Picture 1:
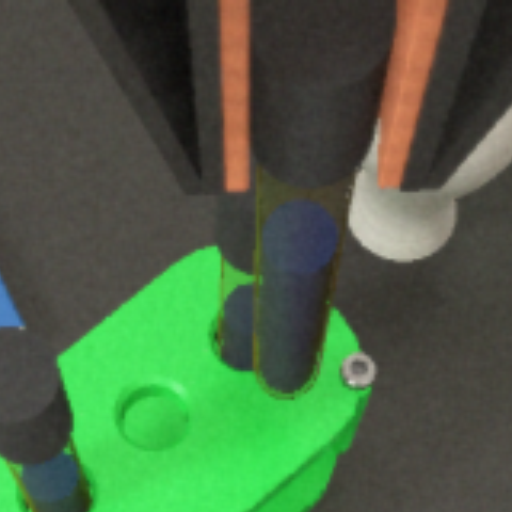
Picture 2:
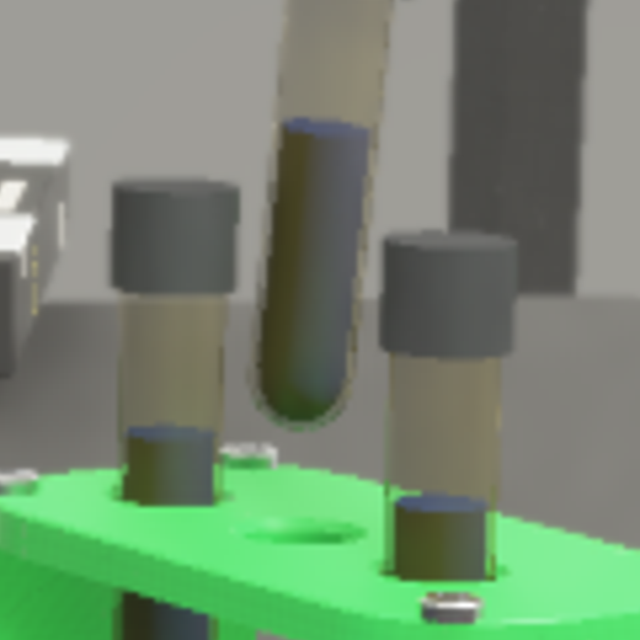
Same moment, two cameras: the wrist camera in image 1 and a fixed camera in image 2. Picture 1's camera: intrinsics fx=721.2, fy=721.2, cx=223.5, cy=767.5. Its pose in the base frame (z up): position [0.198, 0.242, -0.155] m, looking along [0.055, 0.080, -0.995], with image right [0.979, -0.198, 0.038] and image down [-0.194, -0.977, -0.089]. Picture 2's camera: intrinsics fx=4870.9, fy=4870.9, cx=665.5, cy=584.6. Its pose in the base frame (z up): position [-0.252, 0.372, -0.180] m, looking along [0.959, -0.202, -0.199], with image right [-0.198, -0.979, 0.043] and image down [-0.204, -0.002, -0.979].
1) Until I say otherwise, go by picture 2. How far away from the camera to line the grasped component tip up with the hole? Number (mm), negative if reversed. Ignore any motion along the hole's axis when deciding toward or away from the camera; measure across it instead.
-21
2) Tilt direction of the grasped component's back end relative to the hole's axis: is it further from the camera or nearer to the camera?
nearer
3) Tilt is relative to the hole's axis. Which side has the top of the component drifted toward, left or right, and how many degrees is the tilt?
Right, 4.1°
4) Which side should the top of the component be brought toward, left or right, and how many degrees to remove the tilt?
Left, 4.1°
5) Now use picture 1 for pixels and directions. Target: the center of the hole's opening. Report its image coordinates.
[154, 413]
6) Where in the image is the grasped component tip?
[285, 380]
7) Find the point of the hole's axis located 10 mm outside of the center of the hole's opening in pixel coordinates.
[150, 375]
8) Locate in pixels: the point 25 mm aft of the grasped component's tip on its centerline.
[296, 270]
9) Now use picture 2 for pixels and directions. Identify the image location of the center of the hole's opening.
[299, 530]
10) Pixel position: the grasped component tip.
[295, 428]
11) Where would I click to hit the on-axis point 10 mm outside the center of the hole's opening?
[302, 428]
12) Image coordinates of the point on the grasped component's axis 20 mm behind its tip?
[315, 233]
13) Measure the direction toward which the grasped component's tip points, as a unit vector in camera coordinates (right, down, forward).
[-0.12, 0.96, 0.26]
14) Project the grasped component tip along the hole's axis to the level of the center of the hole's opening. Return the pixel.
[293, 490]
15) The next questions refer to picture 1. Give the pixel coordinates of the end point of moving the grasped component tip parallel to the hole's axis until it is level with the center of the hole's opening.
[280, 404]
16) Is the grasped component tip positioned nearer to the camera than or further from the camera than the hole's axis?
further
